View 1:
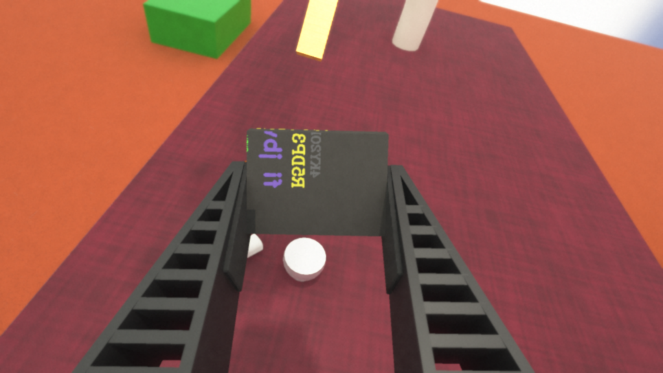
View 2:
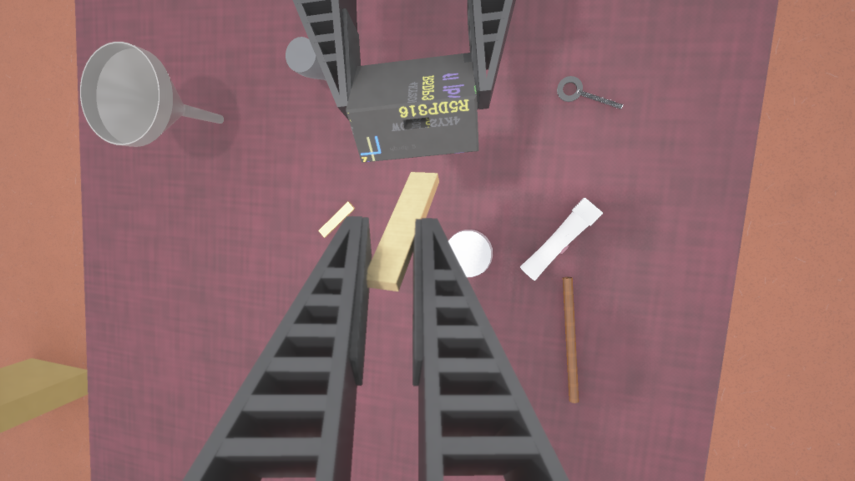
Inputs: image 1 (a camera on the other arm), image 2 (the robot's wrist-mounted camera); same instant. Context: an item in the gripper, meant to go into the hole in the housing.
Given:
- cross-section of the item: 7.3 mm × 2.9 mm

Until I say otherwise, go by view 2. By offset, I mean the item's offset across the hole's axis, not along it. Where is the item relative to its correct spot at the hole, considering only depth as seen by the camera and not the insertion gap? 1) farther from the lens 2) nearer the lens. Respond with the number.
1
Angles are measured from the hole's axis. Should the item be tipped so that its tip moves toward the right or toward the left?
Its tip should move toward the left.
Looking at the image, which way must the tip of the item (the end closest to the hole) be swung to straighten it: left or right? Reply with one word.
left
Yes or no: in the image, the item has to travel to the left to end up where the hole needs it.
Yes
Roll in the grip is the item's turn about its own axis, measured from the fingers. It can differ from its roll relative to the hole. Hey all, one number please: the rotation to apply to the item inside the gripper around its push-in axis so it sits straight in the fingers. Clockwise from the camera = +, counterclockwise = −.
13°
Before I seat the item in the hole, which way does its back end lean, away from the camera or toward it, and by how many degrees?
Away from the camera, by 3 degrees.
